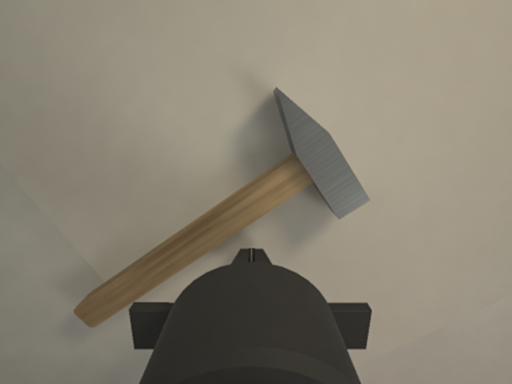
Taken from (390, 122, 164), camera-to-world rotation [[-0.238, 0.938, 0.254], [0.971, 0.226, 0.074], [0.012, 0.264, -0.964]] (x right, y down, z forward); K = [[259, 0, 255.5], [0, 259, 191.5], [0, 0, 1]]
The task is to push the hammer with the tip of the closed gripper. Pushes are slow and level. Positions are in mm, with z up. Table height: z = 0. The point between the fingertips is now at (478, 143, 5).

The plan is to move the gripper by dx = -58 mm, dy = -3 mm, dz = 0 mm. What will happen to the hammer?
It slides, and turns clockwise by about 40° (seen from above).
